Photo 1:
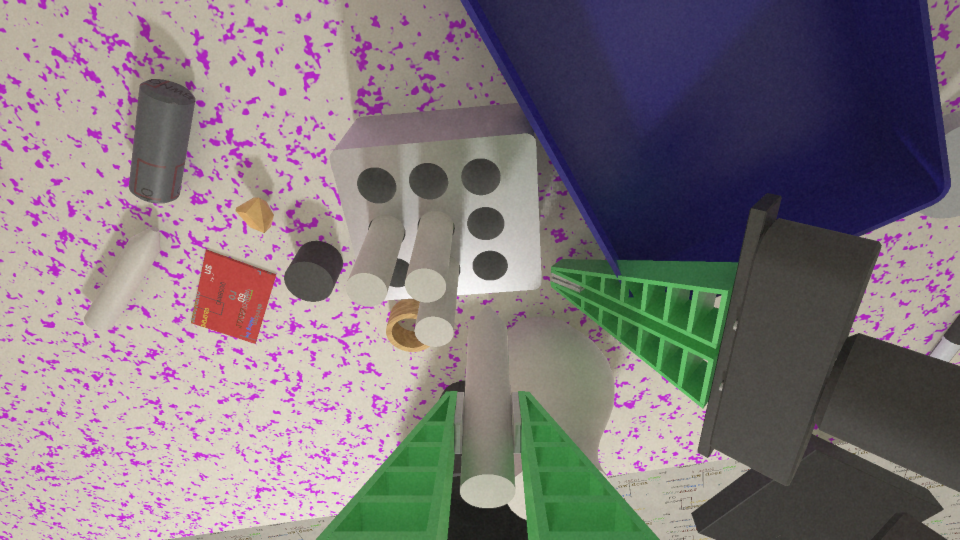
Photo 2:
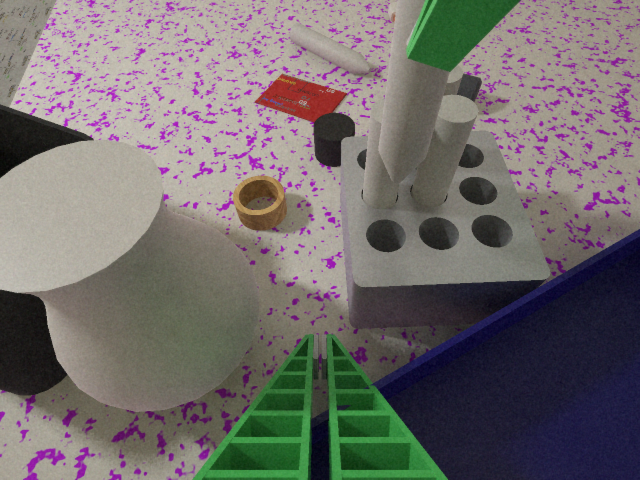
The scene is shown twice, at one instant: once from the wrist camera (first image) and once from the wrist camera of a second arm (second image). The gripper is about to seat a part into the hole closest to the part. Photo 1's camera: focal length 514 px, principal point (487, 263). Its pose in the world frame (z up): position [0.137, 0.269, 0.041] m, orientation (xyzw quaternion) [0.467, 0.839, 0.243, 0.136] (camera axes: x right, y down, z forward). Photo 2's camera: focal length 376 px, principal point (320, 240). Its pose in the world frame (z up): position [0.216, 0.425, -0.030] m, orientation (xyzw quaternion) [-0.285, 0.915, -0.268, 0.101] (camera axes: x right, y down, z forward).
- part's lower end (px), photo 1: (487, 309)
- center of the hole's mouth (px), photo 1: (490, 265)
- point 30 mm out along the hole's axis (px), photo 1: (490, 304)
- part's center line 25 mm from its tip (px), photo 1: (487, 350)
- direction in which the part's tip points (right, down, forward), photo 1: [0.00, -0.53, 0.85]
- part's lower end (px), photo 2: (396, 179)
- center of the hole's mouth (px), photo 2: (385, 235)
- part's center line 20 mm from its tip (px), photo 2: (405, 134)
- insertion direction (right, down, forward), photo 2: [0.03, 0.55, 0.84]
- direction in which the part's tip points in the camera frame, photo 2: [0.03, 0.55, 0.84]
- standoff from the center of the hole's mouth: 34 mm
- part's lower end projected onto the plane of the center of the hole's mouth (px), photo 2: (385, 233)
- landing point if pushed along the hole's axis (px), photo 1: (487, 265)

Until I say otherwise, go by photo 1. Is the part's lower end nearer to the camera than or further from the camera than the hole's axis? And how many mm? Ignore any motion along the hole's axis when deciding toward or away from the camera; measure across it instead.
0 mm

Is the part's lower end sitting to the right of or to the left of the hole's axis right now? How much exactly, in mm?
1 mm left

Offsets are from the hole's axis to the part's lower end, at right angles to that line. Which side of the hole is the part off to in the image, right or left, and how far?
Left, 1 mm

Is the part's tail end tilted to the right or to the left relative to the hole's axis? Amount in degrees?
0°

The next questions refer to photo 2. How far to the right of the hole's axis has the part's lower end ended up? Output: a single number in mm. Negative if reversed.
0
